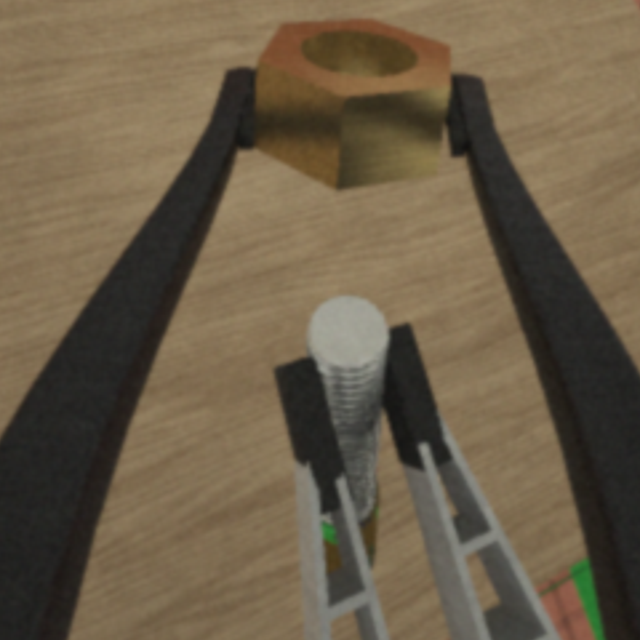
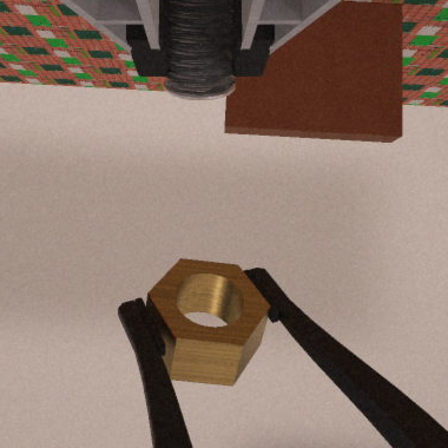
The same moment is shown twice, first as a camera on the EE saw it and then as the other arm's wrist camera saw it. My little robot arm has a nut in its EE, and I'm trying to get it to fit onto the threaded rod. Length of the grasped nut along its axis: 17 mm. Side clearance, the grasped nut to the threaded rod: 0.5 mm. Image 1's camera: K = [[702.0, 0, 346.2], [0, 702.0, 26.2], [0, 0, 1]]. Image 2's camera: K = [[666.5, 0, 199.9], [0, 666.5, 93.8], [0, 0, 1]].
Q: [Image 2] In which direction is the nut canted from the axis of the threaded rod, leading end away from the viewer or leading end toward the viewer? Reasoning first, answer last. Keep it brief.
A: Leading end at [209, 298]
10 mm back along its center line: [205, 322]
If it were straight, that would be at [209, 326]
The difference has a component of 3.3 px away from the viewer
At about 2.22 px/mm, that's 3.3 / 2.22 = 1.5 mm
Its back end leans asin(1.5 / 10) = 9° that way, so its leading end points toward the viewer
Answer: Toward
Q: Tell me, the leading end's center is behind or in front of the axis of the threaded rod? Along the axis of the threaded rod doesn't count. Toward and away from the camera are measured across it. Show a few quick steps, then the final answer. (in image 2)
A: Image 2: leading end at [209, 298], threaded rod at [199, 88]
Image 1: leading end at [350, 136], threaded rod at [347, 328]
Let g be the gap along the axis, d the offset away from image 2's camera, and s the offset to the right in image 2
s ≈ 3.0 mm
In image 2 it looks 62.5 mm out along the axis: 0.94 g - 0.34 d = 62.5
In image 1 it looks 32.5 mm out along the axis: 0.58 g + 0.75 d - 0.33 s = 32.5
Solving: g = 64.6 mm, d = -5.3 mm
Answer: In front
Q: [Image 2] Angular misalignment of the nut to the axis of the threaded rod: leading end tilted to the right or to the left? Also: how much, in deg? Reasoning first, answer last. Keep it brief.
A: Leading end at [209, 298]
10 mm back along its center line: [205, 322]
If it were straight, that would be at [209, 326]
The difference has a component of 4.6 px to the left
At about 3.3 px/mm, that's 4.6 / 3.3 = 1.4 mm
Its back end leans asin(1.4 / 10) = 8° that way, so its leading end points to the right
Answer: Right, 8°
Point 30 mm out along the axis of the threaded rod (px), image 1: [350, 241]
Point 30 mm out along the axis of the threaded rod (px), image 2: [199, 187]
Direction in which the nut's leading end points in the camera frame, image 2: [0.14, -0.87, -0.48]
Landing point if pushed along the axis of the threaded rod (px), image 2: [210, 95]
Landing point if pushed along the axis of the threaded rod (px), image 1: [344, 351]
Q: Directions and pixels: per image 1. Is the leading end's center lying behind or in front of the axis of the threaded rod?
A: In front
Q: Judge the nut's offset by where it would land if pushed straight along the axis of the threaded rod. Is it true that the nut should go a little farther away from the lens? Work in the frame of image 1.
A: Yes
